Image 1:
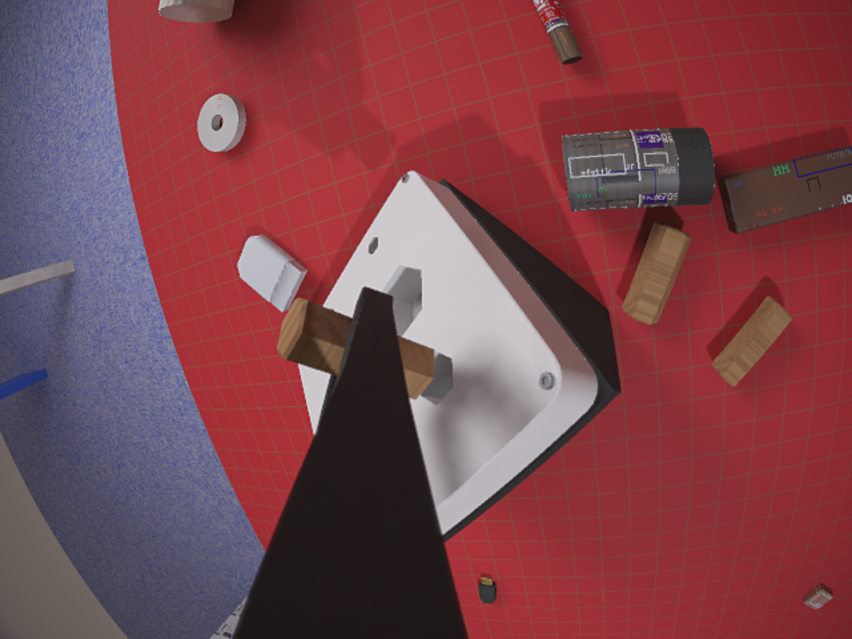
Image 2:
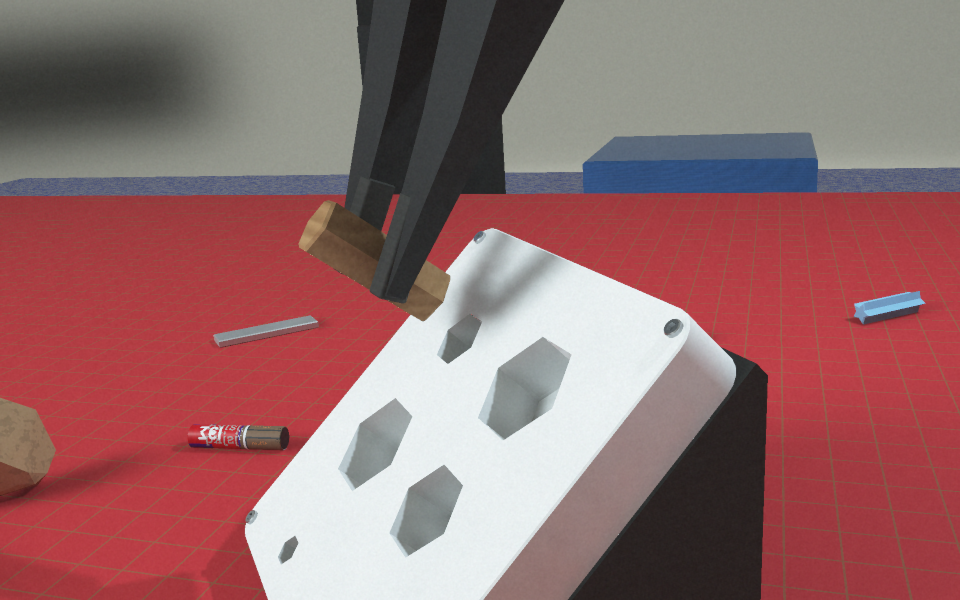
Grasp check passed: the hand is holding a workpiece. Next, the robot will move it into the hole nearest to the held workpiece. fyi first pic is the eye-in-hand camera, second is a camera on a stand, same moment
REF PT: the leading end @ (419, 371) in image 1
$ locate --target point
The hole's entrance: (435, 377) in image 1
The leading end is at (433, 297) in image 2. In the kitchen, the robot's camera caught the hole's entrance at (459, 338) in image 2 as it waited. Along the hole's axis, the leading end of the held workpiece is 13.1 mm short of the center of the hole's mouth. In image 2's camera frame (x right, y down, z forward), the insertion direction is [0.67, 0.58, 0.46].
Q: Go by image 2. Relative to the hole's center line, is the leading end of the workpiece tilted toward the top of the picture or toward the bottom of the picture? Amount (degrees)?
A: Up, 8°
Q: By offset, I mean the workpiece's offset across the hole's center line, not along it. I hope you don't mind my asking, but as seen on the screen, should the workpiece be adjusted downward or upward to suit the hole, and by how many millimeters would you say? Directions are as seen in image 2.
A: Downward, 4.7 mm
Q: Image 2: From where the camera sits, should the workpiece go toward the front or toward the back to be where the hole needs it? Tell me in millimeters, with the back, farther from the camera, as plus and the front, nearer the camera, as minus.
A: -5.7 mm
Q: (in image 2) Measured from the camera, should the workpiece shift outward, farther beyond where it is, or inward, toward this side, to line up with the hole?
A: Inward
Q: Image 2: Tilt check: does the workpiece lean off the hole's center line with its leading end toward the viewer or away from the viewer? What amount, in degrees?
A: Toward, 2°
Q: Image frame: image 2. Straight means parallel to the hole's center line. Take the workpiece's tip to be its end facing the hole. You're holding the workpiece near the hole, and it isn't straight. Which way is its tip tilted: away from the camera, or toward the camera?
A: toward
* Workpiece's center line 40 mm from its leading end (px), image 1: (302, 331)
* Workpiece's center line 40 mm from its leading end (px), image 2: (326, 231)
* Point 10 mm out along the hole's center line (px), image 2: (436, 320)
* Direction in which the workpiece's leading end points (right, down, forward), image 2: [0.76, 0.49, 0.43]
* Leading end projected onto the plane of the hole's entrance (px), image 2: (462, 321)
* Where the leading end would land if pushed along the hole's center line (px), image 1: (450, 377)
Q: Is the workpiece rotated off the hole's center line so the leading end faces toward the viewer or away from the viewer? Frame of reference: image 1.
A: Toward
